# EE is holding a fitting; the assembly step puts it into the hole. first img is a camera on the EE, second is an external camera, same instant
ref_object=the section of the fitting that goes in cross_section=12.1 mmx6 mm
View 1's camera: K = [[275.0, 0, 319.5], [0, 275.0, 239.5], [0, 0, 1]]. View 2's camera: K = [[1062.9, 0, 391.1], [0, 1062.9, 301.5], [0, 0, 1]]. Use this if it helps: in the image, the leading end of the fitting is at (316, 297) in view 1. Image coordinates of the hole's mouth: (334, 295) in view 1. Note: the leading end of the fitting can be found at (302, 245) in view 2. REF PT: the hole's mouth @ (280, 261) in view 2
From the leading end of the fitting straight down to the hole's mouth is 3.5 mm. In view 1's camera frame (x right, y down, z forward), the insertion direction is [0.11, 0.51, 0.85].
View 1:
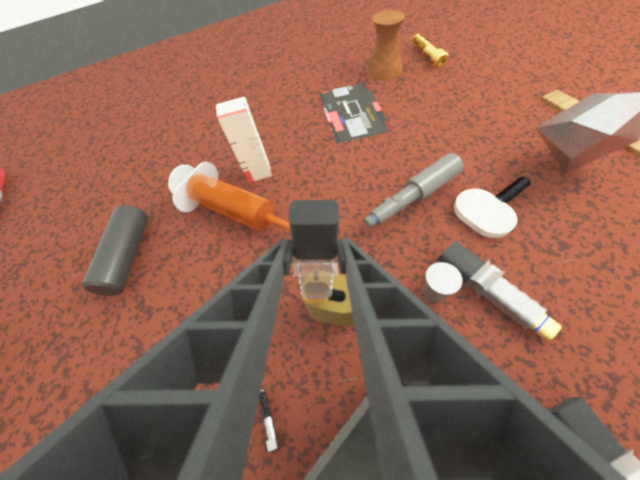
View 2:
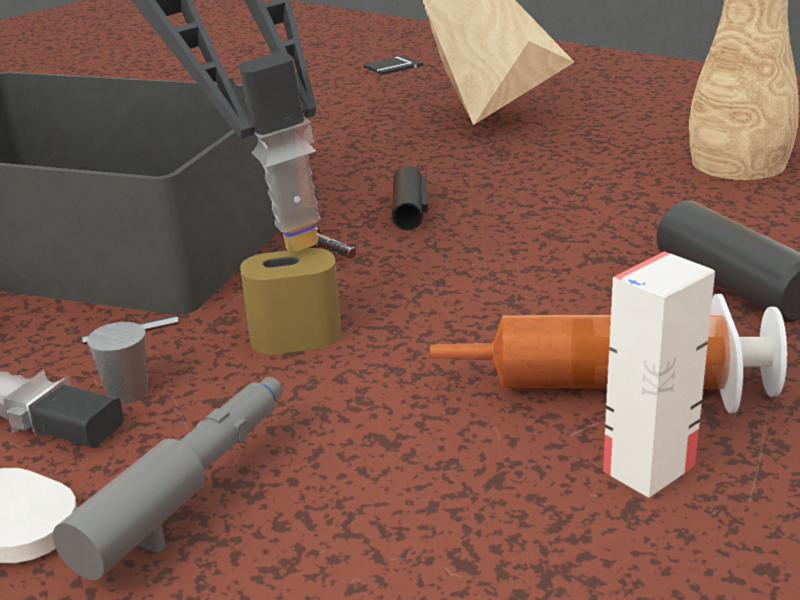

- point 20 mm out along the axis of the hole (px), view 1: (331, 281)
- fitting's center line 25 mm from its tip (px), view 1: (316, 276)
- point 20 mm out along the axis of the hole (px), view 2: (275, 210)
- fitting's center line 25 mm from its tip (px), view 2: (290, 184)
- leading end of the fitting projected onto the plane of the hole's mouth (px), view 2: (303, 253)
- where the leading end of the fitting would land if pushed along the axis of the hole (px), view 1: (317, 299)
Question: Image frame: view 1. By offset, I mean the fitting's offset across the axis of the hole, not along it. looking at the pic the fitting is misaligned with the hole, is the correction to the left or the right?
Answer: to the right
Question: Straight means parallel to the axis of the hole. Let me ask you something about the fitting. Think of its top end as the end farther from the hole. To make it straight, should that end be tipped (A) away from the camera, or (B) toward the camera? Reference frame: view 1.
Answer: B
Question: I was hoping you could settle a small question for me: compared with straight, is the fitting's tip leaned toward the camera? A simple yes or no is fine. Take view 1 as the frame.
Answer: Yes
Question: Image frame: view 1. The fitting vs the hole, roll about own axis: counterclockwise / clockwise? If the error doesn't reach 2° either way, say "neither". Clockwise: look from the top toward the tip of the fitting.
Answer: counterclockwise
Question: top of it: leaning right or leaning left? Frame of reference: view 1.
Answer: right
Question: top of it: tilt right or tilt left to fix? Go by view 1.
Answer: left
